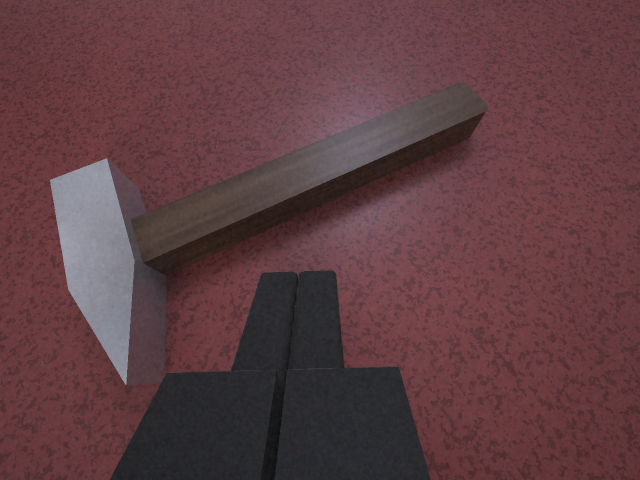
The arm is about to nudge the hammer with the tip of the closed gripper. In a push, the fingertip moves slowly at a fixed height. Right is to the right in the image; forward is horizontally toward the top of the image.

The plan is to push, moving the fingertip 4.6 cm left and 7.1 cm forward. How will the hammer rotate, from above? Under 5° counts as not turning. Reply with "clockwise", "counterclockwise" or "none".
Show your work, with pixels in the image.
The push goes from (299, 292) to (206, 144).
In the image, it goes mostly up.
The center of mass is at (139, 242).
The push's line passes right of the center of mass.
Pushing up, right of the center of mass, turns it counterclockwise.
Answer: counterclockwise

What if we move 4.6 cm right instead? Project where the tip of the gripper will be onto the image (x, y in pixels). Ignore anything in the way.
(422, 291)

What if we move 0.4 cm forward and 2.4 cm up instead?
(293, 262)

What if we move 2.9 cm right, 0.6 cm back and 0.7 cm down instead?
(375, 311)

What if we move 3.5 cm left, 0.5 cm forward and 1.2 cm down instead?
(218, 289)
